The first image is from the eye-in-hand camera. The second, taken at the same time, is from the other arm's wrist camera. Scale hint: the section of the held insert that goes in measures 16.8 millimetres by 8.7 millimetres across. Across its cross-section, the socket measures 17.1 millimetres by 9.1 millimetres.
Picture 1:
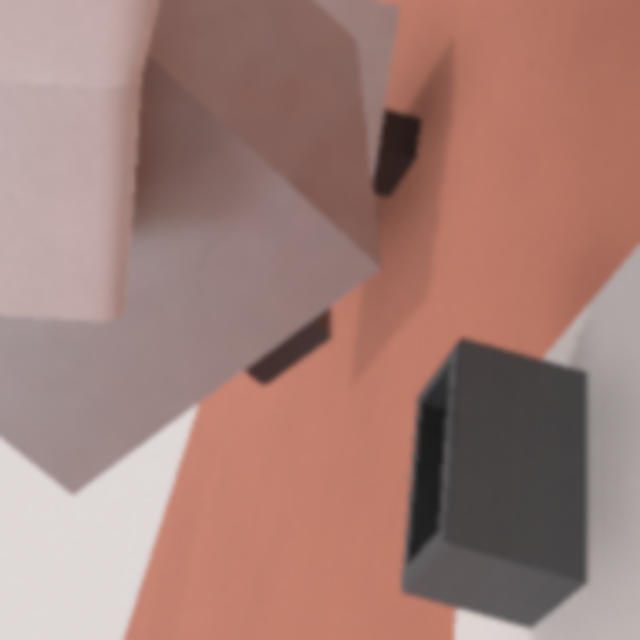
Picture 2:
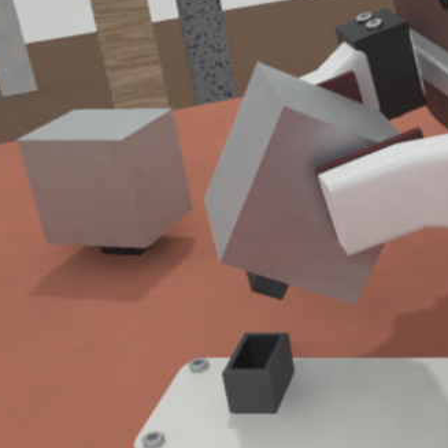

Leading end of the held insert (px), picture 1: [298, 311]
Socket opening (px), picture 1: [429, 462]
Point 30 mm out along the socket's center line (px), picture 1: [121, 376]
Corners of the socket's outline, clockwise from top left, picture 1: [451, 360], [439, 531], [406, 567], [420, 402]
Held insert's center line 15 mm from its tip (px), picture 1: [191, 216]
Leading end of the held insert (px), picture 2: [262, 282]
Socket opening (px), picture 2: [256, 351]
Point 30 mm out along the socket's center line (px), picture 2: [237, 247]
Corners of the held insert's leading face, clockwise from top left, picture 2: [243, 265], [272, 274], [281, 300], [251, 291]
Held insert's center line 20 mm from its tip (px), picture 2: [290, 215]
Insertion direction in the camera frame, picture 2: [0.10, 0.87, 0.48]
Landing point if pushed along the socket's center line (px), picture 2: [270, 329]
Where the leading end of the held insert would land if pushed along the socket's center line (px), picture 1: [440, 351]
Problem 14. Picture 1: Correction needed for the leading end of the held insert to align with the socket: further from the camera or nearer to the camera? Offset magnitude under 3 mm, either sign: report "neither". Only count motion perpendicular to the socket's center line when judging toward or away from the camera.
Nearer
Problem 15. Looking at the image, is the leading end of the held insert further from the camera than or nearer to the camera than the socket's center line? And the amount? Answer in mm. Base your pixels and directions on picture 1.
5.2 mm further
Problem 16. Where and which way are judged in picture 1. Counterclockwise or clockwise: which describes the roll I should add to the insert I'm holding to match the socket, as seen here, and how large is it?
Clockwise, 23°.
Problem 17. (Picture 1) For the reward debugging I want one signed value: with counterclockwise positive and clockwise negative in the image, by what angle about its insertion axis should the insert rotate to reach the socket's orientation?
-23°
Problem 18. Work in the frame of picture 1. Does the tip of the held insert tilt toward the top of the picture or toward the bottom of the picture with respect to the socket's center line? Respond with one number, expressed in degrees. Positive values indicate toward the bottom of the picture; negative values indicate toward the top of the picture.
23
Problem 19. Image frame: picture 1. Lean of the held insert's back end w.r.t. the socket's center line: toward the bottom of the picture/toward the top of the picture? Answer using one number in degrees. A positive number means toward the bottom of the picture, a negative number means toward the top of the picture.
-23
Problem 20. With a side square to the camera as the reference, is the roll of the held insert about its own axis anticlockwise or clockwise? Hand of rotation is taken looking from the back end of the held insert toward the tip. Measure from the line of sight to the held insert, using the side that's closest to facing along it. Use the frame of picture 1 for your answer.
Clockwise
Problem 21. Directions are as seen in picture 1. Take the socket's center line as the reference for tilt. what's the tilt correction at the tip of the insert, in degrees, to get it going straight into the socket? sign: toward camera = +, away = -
+20°
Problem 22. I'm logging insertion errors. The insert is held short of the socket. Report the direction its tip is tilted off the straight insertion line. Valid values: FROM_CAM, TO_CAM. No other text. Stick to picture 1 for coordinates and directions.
FROM_CAM
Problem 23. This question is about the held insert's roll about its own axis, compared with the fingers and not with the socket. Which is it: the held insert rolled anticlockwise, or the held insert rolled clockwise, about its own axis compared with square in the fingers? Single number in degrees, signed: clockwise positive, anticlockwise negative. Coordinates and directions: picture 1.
7
